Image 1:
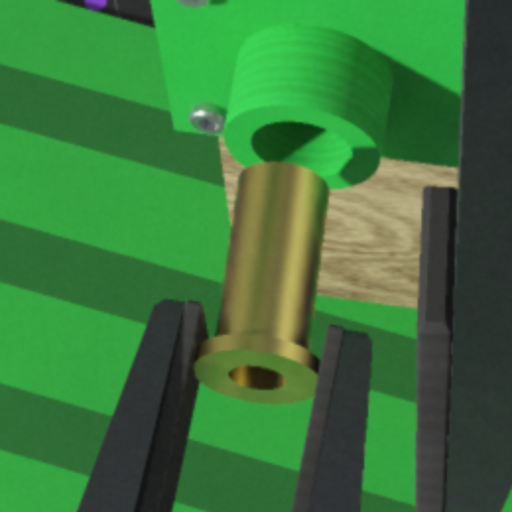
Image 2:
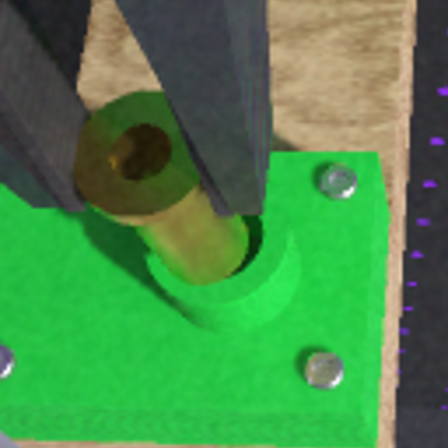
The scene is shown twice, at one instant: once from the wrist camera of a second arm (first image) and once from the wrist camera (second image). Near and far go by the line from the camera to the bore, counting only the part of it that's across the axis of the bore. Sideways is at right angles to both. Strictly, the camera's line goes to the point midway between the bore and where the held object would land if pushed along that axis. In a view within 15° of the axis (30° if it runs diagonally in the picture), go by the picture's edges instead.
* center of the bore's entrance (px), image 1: (301, 149)
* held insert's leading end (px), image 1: (283, 186)
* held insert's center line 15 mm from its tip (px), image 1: (268, 298)
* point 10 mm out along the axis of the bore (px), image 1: (289, 221)
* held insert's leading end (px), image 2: (204, 244)
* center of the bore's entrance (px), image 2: (216, 236)
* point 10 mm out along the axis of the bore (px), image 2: (199, 203)
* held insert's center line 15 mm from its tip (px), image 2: (170, 193)
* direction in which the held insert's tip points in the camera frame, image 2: [0.10, 0.37, 0.92]
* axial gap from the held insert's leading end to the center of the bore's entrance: 0.80 cm
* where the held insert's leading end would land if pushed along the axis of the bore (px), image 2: (218, 268)
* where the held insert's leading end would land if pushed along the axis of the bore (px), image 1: (294, 128)
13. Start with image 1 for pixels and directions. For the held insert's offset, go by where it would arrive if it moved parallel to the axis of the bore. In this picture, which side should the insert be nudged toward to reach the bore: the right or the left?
It should be nudged toward the right.
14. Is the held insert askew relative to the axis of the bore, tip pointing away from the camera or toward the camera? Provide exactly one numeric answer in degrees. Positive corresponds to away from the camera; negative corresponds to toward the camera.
1
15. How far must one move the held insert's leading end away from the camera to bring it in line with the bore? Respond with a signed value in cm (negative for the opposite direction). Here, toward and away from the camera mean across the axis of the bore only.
0.46
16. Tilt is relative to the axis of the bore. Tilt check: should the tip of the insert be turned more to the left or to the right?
right
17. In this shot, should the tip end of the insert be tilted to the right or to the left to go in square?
It should be tilted to the right.
